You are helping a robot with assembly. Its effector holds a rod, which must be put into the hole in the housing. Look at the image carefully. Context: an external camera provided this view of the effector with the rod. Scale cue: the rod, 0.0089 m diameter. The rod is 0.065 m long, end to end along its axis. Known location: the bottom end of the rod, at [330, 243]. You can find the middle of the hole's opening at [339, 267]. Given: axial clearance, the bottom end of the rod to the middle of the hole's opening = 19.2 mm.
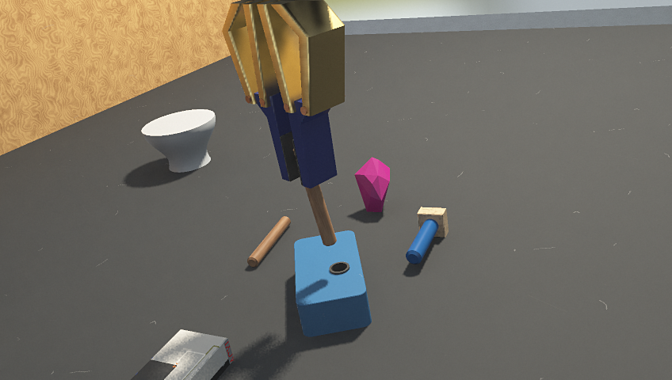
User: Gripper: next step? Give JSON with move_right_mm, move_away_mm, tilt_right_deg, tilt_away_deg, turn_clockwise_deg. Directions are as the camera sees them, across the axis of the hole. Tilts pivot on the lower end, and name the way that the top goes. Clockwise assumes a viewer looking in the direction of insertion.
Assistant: {"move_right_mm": 2.6, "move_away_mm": 2.1, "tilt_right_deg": 6, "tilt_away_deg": -8, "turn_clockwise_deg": 0}
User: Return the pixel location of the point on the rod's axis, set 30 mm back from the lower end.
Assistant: [316, 200]
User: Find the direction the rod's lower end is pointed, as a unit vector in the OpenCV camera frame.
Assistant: [0.28, 0.91, 0.30]
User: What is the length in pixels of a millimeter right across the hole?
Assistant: 1.6
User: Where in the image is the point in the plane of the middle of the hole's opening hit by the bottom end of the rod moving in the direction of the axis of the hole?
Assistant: [335, 269]
